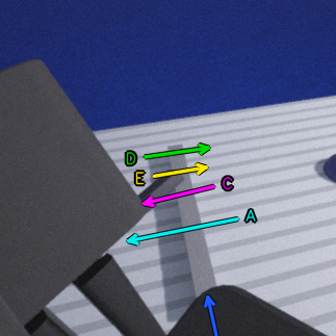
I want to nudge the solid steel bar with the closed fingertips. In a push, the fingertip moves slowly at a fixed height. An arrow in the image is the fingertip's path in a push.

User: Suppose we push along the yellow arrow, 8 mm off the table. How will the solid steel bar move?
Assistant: It slides, and turns clockwise by about 25° (seen from above).
